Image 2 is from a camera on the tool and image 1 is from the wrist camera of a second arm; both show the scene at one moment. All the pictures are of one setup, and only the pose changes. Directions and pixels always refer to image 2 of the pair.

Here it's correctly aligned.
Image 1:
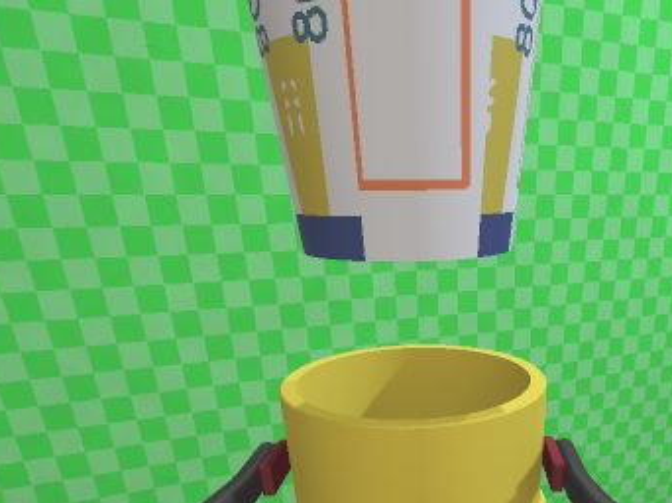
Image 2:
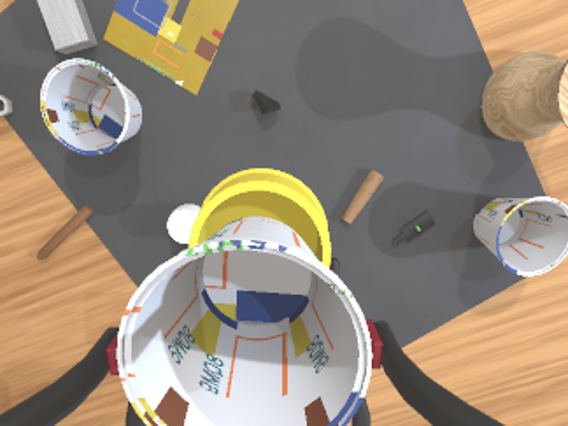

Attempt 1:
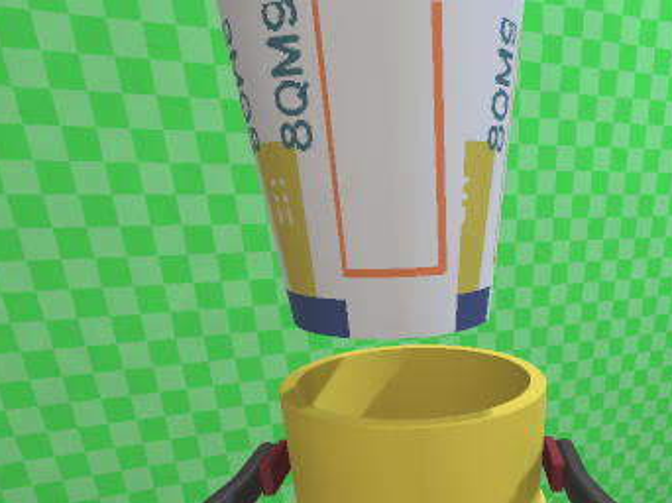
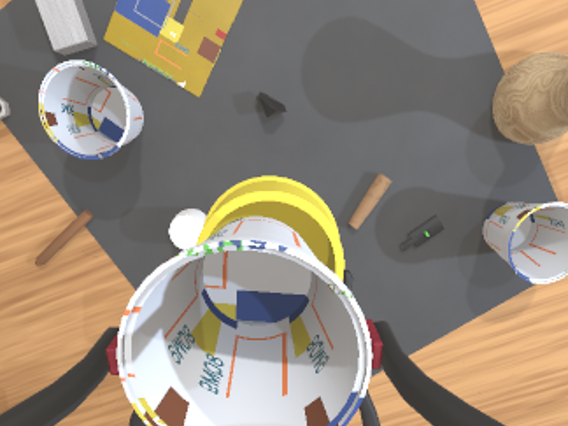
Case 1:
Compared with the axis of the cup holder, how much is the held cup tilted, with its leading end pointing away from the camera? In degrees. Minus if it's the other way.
0
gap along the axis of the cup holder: 12.3 mm

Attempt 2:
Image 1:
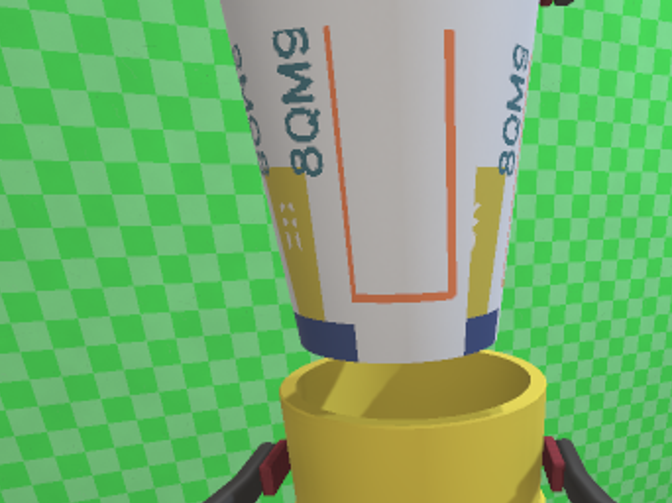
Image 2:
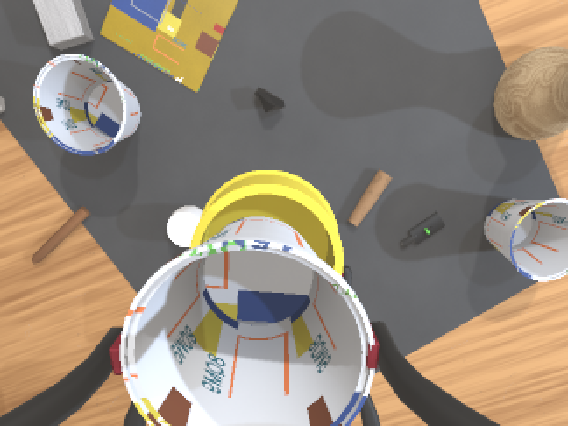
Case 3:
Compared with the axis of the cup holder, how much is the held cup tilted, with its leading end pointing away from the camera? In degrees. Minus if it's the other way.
0
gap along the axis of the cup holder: 8.8 mm

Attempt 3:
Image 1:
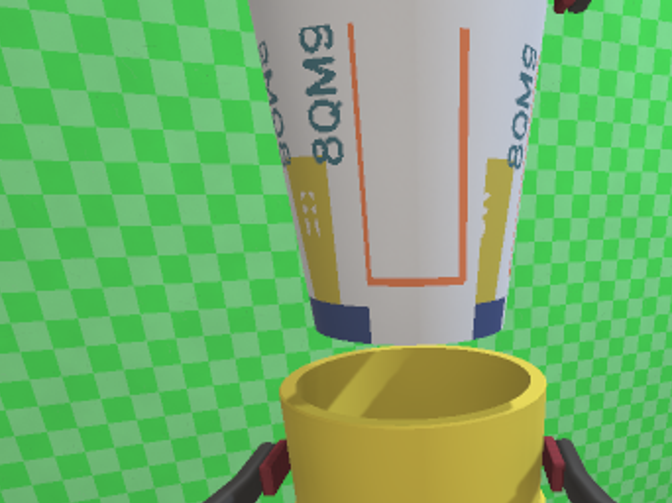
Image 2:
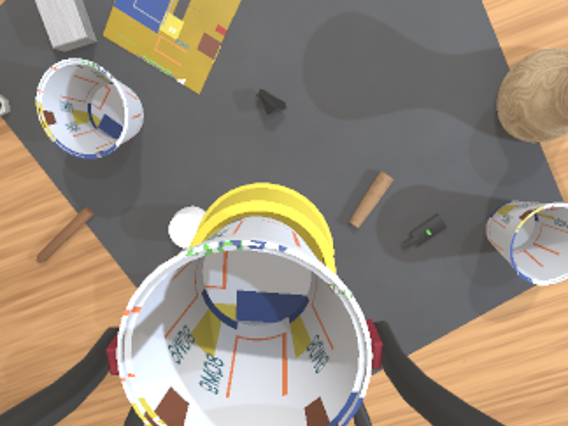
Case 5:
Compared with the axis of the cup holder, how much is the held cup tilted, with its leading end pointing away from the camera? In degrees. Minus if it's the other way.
+1
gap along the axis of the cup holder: 9.9 mm

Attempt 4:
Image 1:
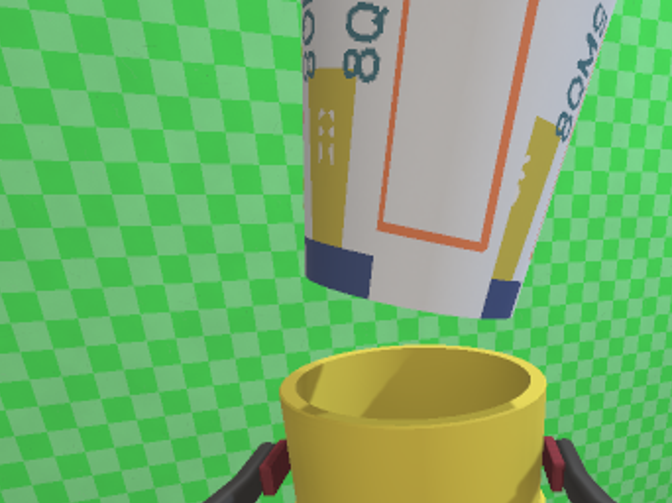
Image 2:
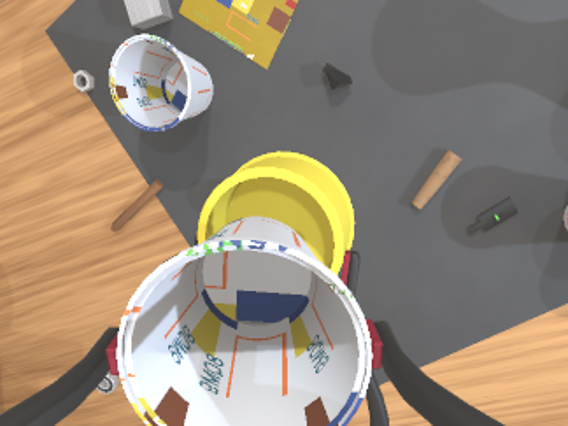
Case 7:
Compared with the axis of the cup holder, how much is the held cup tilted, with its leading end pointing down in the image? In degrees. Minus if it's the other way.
+3
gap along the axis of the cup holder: 17.4 mm

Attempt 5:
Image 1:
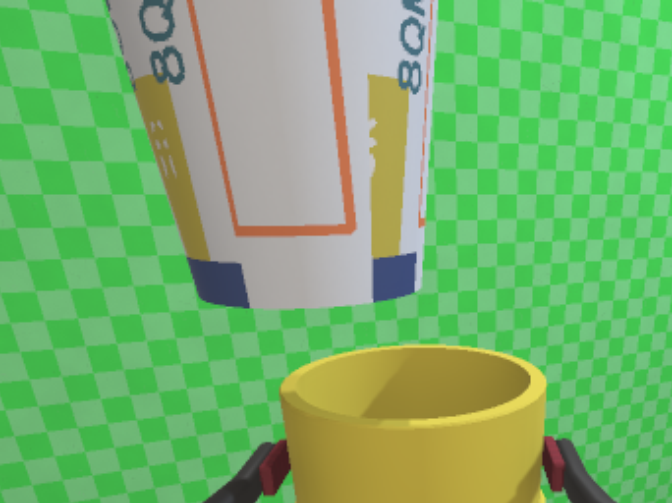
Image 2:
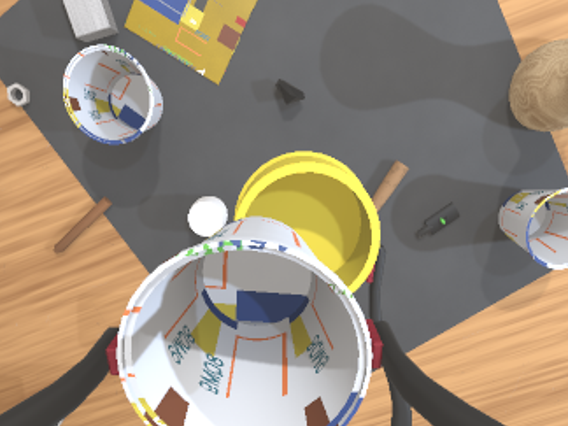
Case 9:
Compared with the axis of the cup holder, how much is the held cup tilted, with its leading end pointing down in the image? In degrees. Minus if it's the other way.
0
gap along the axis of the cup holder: 19.2 mm
